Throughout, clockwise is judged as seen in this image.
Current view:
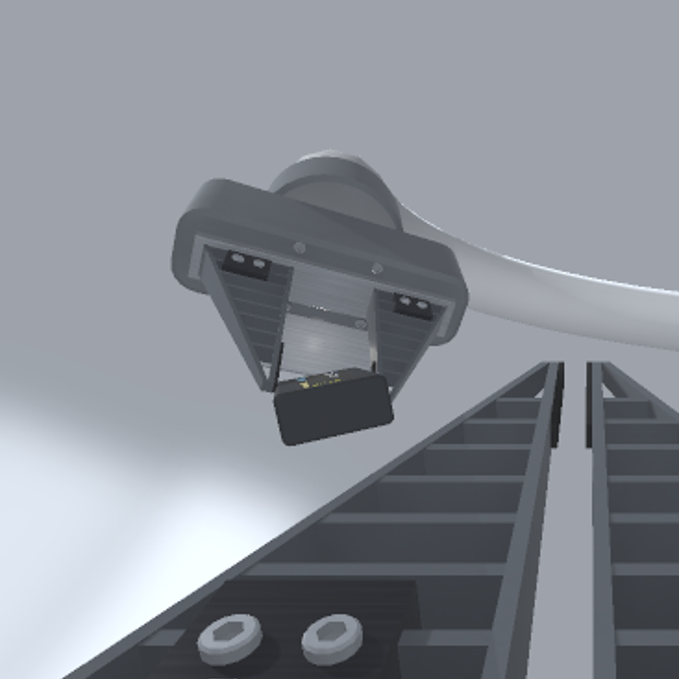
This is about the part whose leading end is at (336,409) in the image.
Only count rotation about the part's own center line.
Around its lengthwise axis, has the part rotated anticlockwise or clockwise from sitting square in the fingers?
anticlockwise

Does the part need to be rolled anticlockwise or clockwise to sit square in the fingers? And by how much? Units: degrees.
23° clockwise
